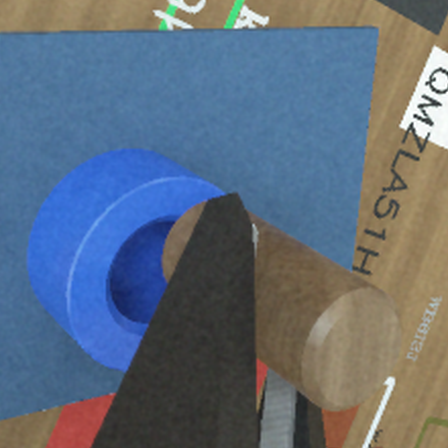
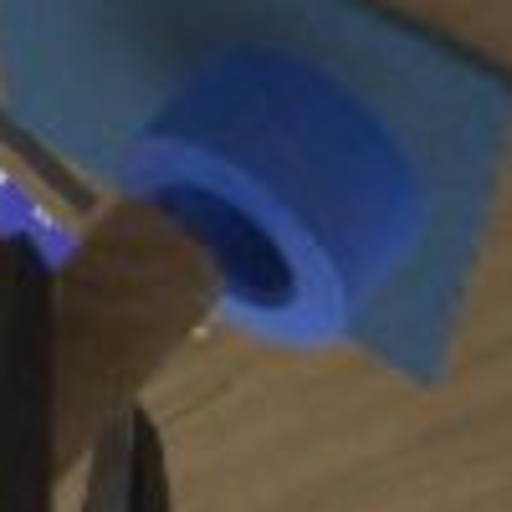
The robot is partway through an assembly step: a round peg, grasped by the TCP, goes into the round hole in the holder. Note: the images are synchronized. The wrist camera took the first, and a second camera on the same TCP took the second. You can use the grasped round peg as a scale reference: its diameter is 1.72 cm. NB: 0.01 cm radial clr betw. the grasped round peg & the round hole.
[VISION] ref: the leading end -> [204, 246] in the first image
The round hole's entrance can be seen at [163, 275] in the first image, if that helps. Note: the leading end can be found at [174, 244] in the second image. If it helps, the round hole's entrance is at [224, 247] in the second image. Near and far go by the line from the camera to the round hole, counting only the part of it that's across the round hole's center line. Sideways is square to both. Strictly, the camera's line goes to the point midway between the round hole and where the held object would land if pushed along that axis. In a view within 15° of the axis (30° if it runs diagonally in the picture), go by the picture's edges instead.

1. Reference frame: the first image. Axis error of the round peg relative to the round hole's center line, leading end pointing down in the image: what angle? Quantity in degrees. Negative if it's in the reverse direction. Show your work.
Leading end at [204, 246]
30 mm back along its center line: [312, 321]
If it were straight, that would be at [313, 322]
The difference has a component of 0.7 px up in the image
At about 7.28 px/mm, that's 0.7 / 7.28 = 0.1 mm
Its tail end leans asin(0.1 / 30) = 0° that way
Final answer: 0
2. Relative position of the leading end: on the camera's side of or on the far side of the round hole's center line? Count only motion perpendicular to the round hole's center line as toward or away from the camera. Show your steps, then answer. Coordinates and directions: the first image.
The first image: leading end at [204, 246], round hole at [163, 275]
The second image: leading end at [174, 244], round hole at [224, 247]
Let g be the gap along the axis, d the offset away from the first image's camera, and s the offset downward in the first image
s ≈ -7.6 mm
In the first image it looks 2.4 mm out along the axis: 0.61 g + 0.79 d + 0.03 s = 2.4
In the second image it looks 3.8 mm out along the axis: 0.9 g - 0.13 d - 0.41 s = 3.8
Solving: g = 1.1 mm, d = 2.5 mm
Final answer: Far side
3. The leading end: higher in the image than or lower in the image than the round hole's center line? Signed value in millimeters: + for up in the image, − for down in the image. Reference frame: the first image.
7.6
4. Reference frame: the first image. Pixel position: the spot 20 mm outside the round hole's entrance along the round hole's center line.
[228, 327]
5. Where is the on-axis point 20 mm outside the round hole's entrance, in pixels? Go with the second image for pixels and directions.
[114, 369]
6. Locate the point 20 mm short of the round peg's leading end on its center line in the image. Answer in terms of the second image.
[66, 362]
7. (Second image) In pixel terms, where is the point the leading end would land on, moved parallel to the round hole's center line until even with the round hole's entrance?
[179, 238]
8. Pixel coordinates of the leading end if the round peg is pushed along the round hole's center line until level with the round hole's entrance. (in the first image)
[201, 244]
